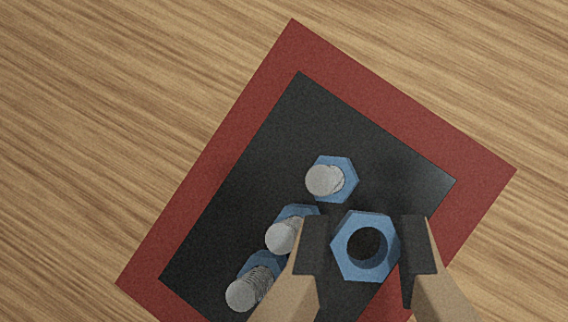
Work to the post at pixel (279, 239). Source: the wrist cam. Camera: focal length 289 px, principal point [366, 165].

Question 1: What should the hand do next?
Tilt the held part's rear end 15° to the left and 3° toward the bottom of the picture, pivoting on its leading end. Shift the held part 42 mm to the left and 3 mm toward the bottom of the picture. Then slide it straight on.

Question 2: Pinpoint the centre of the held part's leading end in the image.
[362, 241]

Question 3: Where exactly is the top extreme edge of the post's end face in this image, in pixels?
[279, 224]

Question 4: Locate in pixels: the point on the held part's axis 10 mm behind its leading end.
[366, 245]

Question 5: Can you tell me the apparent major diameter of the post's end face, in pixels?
30 px

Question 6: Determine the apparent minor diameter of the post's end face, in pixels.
28 px

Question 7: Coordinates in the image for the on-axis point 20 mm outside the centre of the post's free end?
[260, 250]

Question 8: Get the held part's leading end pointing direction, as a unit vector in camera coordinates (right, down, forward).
[-0.17, 0.06, 0.98]

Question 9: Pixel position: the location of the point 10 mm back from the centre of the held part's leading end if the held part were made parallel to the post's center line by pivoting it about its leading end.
[359, 247]

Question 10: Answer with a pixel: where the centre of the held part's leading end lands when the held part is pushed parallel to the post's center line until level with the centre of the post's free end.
[364, 235]
